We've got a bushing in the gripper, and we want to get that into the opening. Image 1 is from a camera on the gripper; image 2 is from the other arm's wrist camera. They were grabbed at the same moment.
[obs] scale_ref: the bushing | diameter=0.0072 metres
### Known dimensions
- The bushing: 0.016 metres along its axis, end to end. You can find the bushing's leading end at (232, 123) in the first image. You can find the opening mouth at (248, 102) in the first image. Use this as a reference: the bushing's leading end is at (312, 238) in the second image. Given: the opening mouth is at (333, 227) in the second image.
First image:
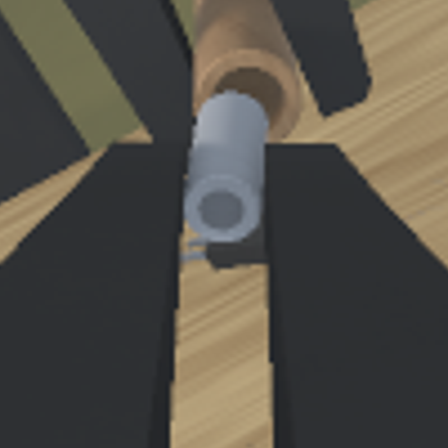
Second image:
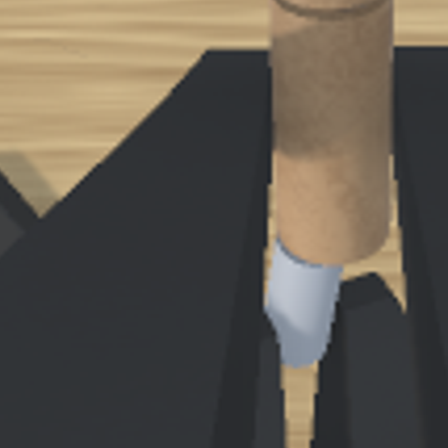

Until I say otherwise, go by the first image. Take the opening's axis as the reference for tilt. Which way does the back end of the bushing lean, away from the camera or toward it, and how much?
Away from the camera, 9 degrees.
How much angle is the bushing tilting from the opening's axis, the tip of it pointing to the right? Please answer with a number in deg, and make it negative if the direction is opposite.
+6
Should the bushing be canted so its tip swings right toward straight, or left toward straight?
Left
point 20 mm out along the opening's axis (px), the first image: (256, 180)
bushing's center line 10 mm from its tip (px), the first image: (225, 176)
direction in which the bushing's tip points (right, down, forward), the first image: [0.07, -0.36, 0.93]
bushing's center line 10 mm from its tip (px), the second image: (300, 304)
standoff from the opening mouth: 2.0 mm
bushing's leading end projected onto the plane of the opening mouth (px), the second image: (311, 222)
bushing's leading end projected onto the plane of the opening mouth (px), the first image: (231, 116)
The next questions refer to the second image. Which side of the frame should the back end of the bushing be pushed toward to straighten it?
Right
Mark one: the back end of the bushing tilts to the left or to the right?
left
